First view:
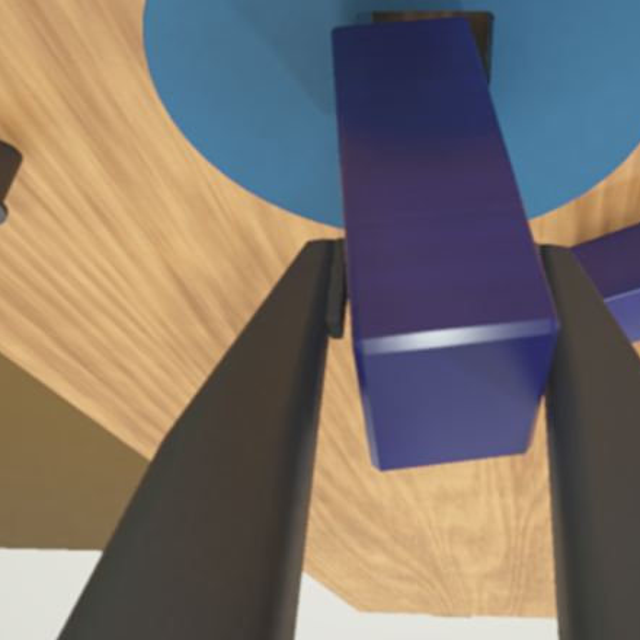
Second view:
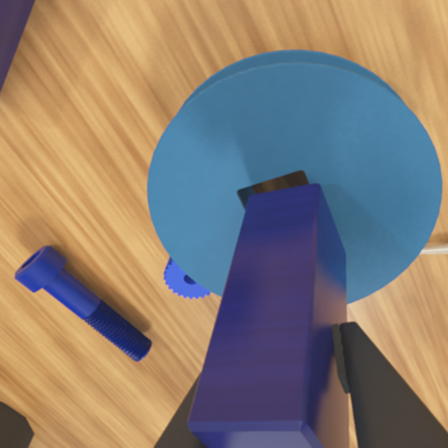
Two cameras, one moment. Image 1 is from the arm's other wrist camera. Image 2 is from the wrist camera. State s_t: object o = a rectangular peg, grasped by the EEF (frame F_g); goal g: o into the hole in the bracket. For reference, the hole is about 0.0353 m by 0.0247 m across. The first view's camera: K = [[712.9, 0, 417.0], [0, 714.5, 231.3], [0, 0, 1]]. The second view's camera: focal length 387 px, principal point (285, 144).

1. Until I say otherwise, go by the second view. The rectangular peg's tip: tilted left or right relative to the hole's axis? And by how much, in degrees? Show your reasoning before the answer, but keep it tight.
Tip at (299, 224)
50 mm back along its center line: (282, 378)
If it were straight, that would be at (306, 358)
The difference has a component of 25.0 px left
At about 4.26 px/mm, that's 25.0 / 4.26 = 5.9 mm
Its rear end leans asin(5.9 / 50) = 7° that way, so its tip points right
Final answer: right, 7°
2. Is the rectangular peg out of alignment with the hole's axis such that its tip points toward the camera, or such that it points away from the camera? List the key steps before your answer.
If it were straight, the rectangular peg would be seen about 37° from end-on
It's seen about 47° from end-on
Its rear end leans 47 - 37 = 10° away from the camera, so its tip points toward the camera
Final answer: toward
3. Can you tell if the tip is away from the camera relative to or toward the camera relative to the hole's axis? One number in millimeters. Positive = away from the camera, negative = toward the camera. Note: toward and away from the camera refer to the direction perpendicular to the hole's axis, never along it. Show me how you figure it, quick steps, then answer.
The second view: tip at (299, 224), hole at (286, 220)
The first view: tip at (402, 97), hole at (427, 84)
Let g be the gap along the axis, d the offset away from the second view's camera, and s the offset to the right in the second view
s ≈ 4.5 mm
In the second view it looks 1.4 mm out along the axis: 0.59 g + 0.8 d - 0.02 s = 1.4
In the first view it looks 2.7 mm out along the axis: 0.7 g - 0.69 d - 0.18 s = 2.7
Solving: g = 4.0 mm, d = -1.1 mm
Final answer: -1.1
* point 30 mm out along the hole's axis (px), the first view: (421, 208)
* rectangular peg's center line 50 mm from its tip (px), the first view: (438, 308)
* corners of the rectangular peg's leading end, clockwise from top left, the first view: (336, 28), (461, 18), (457, 155), (353, 165)
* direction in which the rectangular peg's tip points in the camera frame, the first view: [-0.12, -0.74, 0.66]
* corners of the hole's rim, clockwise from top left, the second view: (235, 190), (303, 168), (334, 247), (271, 265)
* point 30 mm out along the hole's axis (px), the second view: (287, 283)
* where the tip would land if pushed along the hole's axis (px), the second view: (299, 217)
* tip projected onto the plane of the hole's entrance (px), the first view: (403, 83)
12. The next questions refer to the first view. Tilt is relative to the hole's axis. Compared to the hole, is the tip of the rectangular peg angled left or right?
Left.
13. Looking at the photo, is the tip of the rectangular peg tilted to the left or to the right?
To the left.
